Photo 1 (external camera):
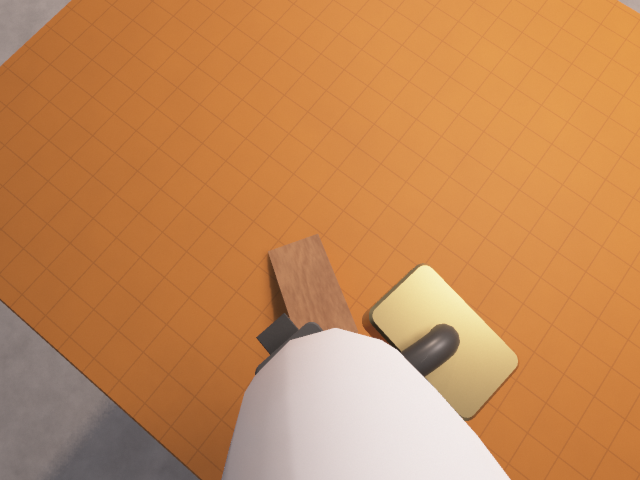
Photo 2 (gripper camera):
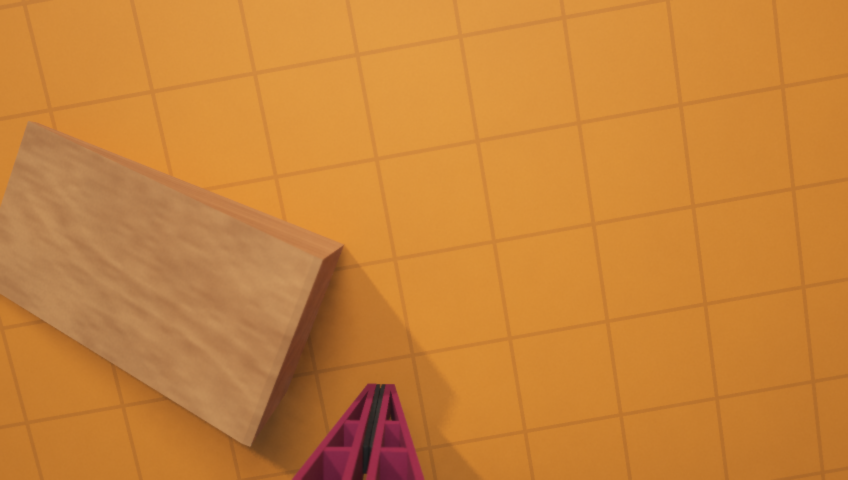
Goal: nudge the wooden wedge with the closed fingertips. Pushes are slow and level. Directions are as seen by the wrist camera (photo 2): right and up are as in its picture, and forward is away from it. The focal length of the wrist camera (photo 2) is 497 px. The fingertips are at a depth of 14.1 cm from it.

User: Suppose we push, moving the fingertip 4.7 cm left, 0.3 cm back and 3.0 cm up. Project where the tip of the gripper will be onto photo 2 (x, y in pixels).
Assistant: (209, 289)

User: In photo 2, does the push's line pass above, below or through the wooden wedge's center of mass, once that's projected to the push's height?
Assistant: Through it

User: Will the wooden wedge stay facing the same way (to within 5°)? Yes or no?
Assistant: Yes

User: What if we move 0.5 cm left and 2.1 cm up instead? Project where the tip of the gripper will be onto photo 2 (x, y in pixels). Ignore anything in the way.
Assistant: (361, 320)
